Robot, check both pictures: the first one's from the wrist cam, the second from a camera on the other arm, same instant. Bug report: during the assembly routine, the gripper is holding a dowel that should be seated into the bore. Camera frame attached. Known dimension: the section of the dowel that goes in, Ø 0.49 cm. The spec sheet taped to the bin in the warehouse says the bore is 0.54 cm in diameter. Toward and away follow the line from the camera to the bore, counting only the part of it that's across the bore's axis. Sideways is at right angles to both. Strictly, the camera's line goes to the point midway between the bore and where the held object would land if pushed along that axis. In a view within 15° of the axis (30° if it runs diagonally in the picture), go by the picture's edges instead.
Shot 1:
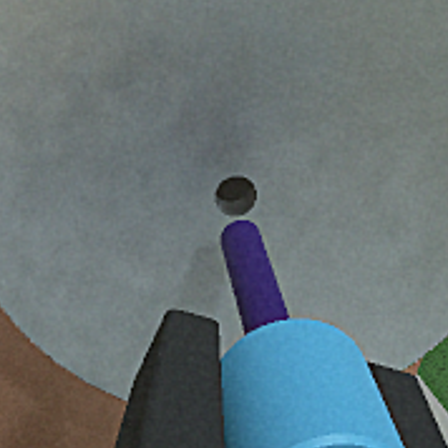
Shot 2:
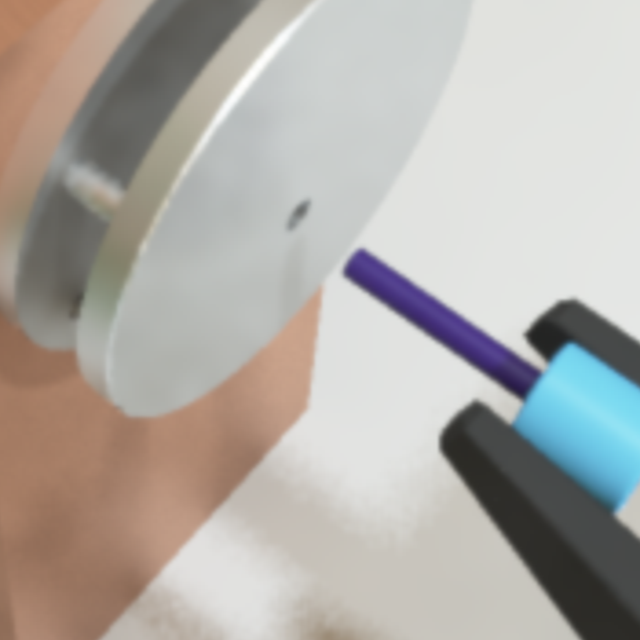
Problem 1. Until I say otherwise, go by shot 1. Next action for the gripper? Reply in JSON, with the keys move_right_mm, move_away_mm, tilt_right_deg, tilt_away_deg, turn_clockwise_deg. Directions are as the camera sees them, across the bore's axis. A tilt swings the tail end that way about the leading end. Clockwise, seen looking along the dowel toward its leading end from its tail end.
{"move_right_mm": 1.0, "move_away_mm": -1.3, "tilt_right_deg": 0, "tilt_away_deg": -5, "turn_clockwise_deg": 0}
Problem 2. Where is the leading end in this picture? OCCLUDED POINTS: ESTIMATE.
(239, 237)
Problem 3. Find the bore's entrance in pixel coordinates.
(235, 196)
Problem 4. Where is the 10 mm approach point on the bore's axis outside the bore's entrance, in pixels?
(245, 226)
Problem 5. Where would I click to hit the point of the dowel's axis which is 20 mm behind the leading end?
(268, 330)
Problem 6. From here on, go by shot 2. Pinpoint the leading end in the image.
(350, 260)
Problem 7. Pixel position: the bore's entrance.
(298, 215)
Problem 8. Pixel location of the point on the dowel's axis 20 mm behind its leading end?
(472, 344)
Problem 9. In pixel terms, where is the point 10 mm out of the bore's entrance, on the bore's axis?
(355, 256)
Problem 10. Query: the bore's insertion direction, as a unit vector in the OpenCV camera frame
[-0.77, -0.51, 0.38]
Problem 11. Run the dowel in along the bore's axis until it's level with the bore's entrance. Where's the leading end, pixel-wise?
(297, 221)
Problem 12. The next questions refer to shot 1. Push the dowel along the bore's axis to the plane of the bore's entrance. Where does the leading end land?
(231, 208)
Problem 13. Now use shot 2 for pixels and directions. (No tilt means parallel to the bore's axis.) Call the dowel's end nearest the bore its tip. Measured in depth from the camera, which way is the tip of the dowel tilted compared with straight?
Toward the camera
